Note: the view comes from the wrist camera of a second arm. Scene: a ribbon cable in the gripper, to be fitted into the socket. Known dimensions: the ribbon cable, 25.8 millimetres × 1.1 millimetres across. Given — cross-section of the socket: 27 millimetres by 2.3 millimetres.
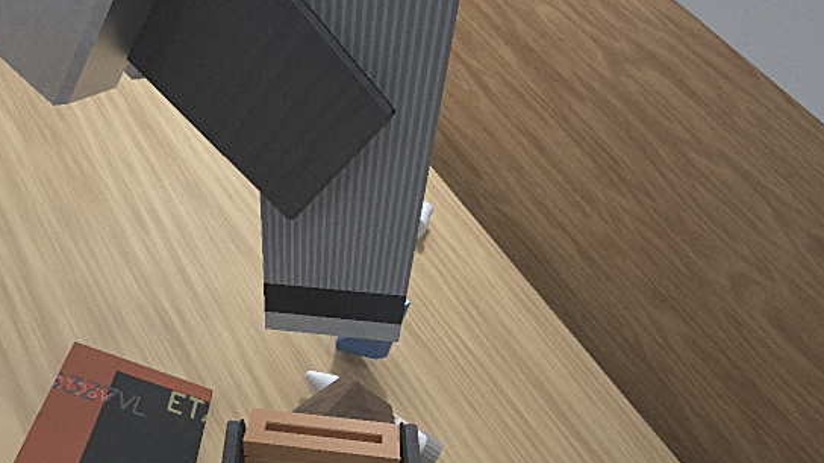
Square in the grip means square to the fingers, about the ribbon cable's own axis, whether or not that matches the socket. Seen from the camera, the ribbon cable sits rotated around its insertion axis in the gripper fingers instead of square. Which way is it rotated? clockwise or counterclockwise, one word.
counterclockwise
